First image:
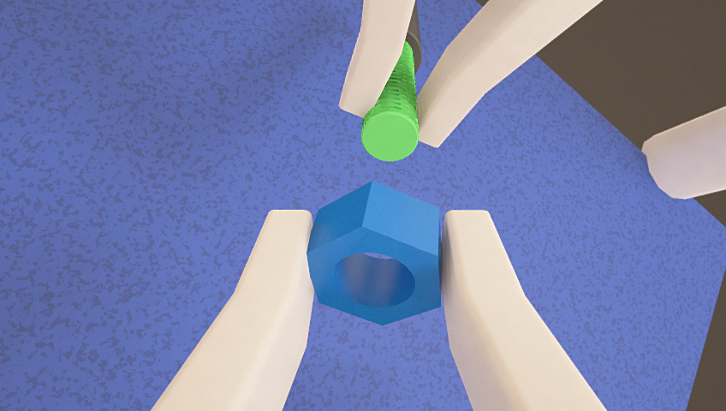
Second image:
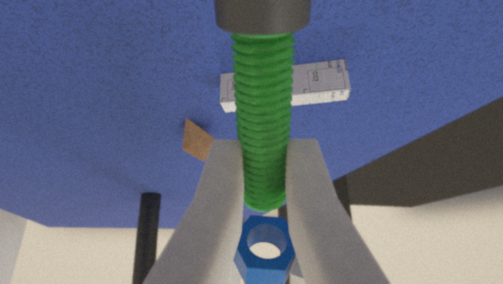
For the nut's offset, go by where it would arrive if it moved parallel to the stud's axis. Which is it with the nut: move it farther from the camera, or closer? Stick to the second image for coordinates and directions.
Move it closer to the camera, 5.2 mm.
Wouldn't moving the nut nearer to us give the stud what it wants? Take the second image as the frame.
Yes
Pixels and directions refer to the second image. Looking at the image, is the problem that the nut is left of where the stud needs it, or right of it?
It's right of it.
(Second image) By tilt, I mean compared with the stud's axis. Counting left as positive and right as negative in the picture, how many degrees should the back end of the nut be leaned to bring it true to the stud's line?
-4°
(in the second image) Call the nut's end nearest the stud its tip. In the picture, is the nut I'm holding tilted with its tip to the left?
No
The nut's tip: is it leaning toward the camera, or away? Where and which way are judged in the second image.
toward
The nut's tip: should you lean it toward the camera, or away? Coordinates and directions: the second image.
away
